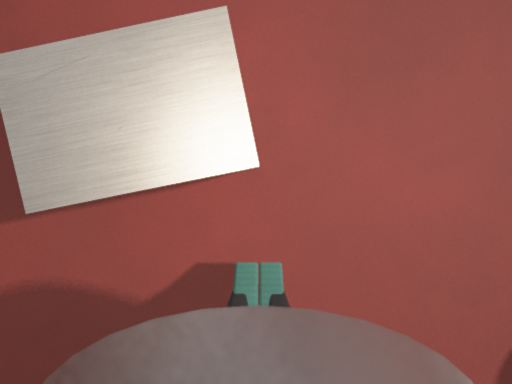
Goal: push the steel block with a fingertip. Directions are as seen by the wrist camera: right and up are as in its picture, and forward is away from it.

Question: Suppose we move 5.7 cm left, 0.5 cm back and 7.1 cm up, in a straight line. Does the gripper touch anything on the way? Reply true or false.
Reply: true

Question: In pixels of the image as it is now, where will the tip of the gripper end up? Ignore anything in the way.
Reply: (58, 34)

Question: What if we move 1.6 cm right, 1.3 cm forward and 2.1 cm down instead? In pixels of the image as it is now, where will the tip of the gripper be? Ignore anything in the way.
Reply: (307, 335)

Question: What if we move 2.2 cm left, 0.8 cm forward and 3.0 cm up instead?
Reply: (188, 178)

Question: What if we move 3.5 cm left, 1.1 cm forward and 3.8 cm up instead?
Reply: (149, 155)
